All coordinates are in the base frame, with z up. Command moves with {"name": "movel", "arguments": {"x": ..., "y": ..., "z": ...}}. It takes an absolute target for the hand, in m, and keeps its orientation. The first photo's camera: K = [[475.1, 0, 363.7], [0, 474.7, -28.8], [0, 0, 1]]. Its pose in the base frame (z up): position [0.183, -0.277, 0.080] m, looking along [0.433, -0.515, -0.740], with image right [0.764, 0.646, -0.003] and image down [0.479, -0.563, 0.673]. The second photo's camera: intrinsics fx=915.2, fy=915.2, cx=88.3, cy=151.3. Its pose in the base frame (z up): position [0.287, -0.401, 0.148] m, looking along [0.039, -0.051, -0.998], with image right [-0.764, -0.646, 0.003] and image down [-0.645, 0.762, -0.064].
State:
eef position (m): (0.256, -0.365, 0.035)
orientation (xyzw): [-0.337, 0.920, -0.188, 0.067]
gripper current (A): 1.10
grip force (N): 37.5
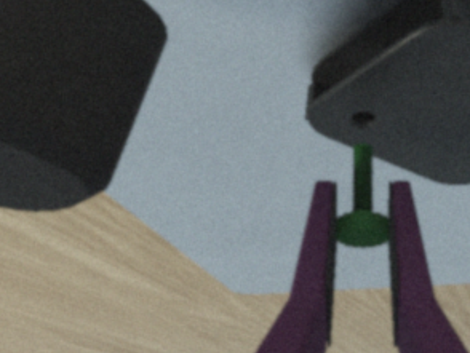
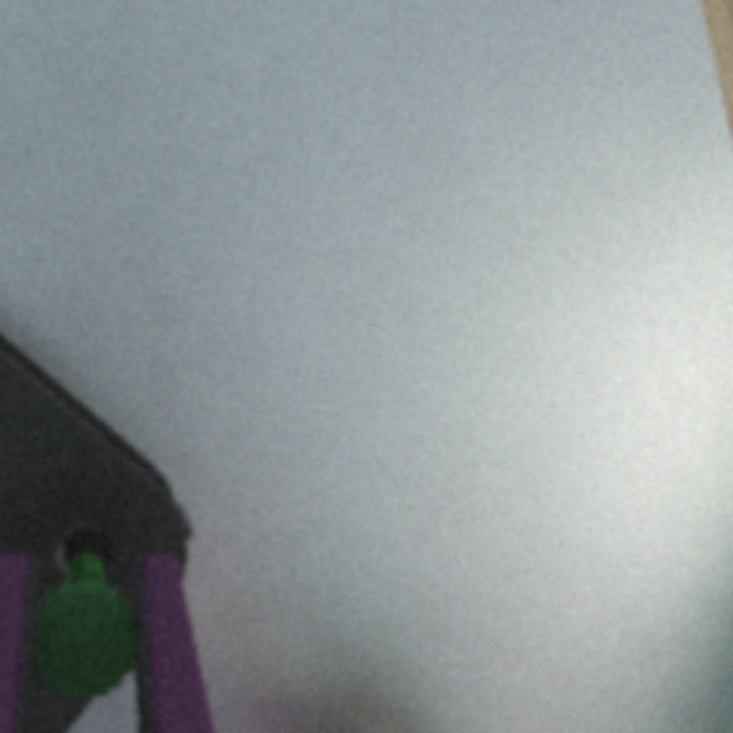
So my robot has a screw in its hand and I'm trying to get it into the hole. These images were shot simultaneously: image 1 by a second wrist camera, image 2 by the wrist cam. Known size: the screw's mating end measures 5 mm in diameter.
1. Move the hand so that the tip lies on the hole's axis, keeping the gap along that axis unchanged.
{"name": "movel", "arguments": {"x": 0.256, "y": -0.365, "z": 0.035}}

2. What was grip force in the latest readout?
37.5 N
